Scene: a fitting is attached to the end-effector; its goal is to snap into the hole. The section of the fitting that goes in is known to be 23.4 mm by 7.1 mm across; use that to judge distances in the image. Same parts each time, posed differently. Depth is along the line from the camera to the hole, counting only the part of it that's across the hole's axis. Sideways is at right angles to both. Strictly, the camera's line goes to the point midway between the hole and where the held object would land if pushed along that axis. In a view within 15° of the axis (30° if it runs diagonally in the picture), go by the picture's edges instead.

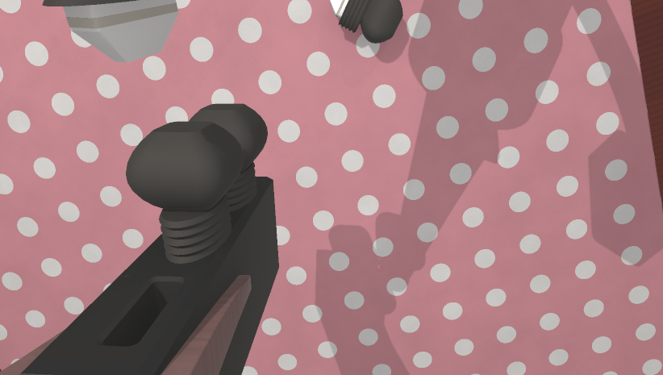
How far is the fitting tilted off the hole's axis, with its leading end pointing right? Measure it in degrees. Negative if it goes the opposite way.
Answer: 5

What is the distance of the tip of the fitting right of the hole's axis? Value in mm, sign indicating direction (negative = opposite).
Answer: 8.8

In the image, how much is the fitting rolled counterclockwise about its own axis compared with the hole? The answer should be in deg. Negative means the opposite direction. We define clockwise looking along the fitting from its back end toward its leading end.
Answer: -15

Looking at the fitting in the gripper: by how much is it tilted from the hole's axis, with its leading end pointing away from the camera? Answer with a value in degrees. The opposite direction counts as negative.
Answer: 9

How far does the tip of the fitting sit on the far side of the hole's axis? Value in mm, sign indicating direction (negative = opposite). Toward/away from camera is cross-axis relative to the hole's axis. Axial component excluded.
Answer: 7.1

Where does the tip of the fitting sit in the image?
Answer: (139, 56)

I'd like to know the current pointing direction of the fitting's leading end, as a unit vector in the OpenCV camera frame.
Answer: [0.01, 0.85, 0.53]

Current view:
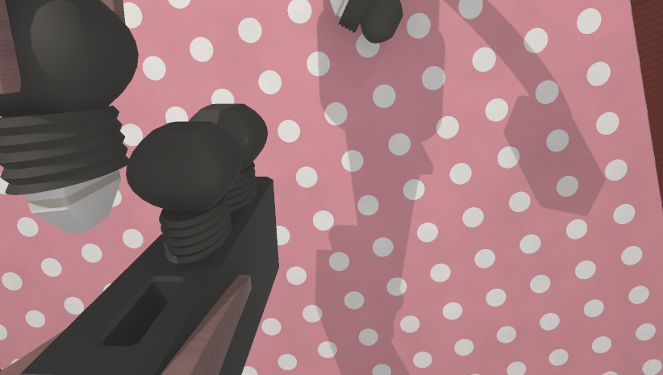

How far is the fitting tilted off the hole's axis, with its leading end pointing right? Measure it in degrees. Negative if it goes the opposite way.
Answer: 1

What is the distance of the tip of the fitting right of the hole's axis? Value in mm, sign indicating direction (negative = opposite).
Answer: -6.9

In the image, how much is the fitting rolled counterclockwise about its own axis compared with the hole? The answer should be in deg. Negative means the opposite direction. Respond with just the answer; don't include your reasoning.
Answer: 8

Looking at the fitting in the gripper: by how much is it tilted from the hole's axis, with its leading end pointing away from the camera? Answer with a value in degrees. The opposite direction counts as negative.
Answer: -7

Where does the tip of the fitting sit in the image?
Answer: (90, 224)

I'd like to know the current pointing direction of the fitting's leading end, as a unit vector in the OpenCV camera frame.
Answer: [0.08, 0.96, 0.28]

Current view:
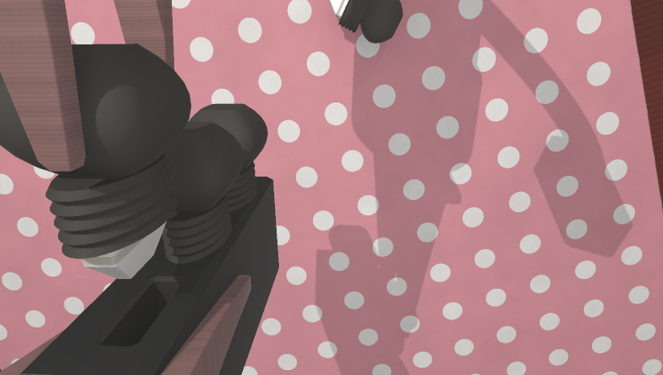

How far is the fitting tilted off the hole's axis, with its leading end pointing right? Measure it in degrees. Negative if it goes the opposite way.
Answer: 0

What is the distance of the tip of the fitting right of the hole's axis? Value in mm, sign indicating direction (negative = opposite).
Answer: 0.0

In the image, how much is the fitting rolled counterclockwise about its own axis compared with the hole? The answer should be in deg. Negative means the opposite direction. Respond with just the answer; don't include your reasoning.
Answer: 0

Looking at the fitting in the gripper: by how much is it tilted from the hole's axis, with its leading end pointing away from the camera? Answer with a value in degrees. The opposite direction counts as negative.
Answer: 0

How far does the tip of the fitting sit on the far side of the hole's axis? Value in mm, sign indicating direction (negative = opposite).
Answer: 0.0

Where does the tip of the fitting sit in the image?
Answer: (136, 265)

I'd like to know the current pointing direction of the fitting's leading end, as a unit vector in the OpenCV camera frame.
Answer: [0.01, 0.93, 0.36]

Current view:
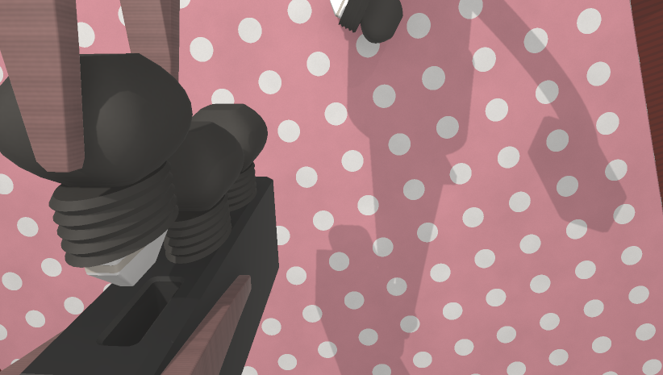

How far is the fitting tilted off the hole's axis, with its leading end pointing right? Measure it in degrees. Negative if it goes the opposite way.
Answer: 0

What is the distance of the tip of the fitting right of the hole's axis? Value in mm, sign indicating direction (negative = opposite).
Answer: 0.1

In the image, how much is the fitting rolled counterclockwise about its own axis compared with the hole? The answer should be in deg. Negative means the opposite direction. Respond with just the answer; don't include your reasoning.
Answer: 0

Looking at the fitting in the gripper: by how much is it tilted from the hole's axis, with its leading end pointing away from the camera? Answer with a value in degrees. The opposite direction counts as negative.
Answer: 0

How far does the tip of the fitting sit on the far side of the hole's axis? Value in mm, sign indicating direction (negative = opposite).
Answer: -0.1

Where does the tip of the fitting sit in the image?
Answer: (138, 272)

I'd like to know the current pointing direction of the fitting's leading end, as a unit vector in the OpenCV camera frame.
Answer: [0.01, 0.93, 0.36]

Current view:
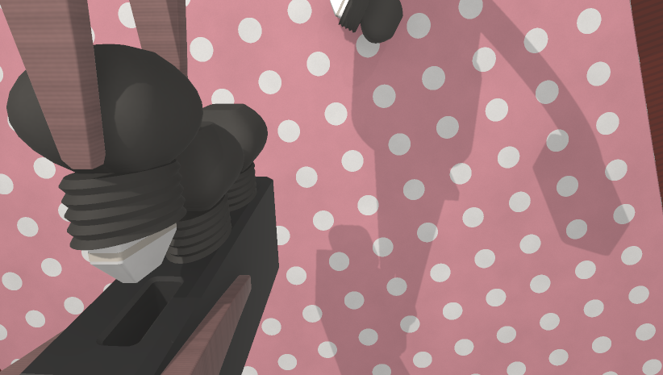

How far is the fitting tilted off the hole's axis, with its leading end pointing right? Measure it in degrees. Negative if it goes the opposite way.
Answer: -3

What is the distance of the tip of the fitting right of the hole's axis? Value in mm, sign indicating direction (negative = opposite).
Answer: 1.0

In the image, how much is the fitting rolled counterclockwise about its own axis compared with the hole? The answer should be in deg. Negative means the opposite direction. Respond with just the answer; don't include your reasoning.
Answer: -1

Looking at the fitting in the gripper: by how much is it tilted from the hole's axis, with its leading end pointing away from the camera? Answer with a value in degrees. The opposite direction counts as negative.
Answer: -9

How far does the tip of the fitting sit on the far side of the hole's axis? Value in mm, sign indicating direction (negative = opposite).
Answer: -2.8

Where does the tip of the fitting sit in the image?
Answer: (143, 272)

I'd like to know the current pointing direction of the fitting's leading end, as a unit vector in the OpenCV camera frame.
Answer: [0.04, 0.98, 0.21]

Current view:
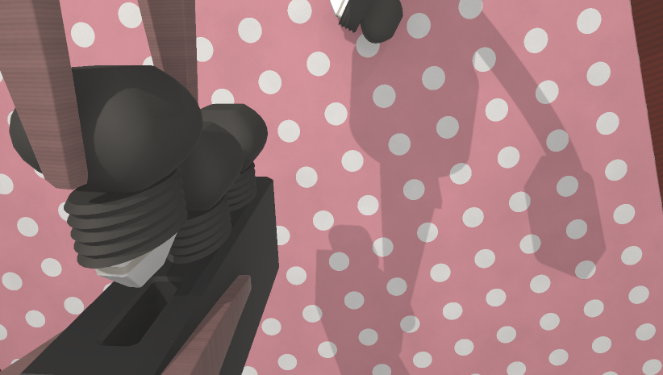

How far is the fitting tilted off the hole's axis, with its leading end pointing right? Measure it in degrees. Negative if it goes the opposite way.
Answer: -1

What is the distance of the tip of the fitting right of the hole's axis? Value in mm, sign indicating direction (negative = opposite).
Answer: 1.8

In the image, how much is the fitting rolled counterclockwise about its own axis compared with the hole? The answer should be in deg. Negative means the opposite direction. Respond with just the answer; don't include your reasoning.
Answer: -3

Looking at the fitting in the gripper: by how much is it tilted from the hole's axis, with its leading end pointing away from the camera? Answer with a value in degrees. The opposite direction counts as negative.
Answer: 0

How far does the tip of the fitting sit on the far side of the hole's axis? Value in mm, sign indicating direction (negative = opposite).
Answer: 2.4

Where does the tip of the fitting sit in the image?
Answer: (146, 274)

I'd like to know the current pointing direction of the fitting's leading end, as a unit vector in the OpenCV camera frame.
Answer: [0.00, 0.94, 0.35]

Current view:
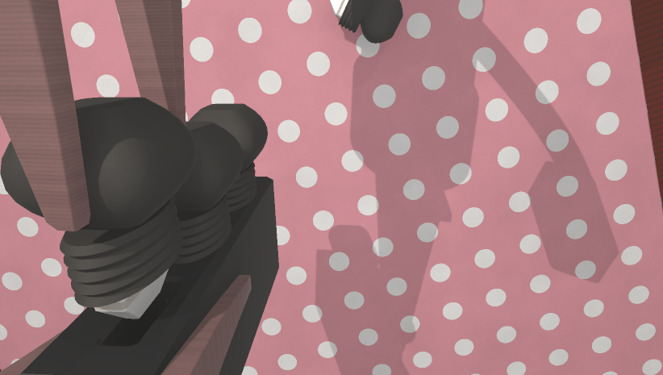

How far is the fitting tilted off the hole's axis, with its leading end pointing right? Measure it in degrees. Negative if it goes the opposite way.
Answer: 0

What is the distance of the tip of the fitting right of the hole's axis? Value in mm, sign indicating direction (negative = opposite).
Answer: -0.2

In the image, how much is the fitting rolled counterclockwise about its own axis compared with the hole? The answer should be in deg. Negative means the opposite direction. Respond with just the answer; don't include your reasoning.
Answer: 0

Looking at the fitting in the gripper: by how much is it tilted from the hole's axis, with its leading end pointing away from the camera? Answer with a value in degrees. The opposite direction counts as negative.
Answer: 0

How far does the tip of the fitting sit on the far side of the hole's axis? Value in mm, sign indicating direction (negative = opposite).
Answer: 0.3

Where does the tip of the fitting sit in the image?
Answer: (143, 303)

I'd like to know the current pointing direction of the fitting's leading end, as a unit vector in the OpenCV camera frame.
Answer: [0.01, 0.93, 0.37]

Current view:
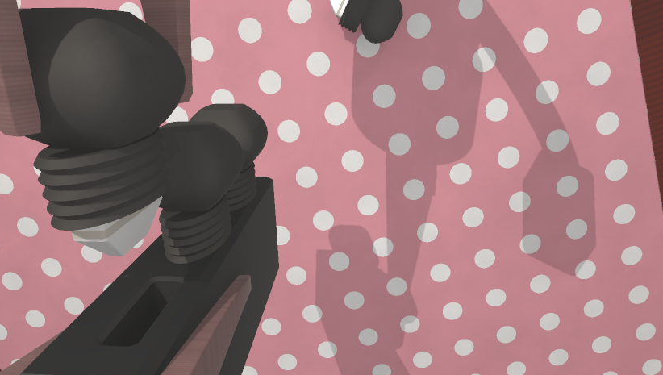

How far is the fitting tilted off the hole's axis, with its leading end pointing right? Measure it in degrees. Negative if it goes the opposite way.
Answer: 0

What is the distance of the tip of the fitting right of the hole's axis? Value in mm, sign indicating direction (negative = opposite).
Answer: -0.4

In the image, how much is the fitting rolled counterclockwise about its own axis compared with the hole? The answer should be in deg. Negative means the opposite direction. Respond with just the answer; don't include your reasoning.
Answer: -1

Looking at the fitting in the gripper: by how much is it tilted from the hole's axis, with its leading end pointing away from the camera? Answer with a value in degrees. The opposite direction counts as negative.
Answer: 0

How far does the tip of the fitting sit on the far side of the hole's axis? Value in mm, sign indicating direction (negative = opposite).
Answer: 0.2

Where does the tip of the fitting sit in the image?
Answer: (129, 244)

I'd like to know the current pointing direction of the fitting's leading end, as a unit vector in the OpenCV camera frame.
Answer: [0.01, 0.93, 0.36]
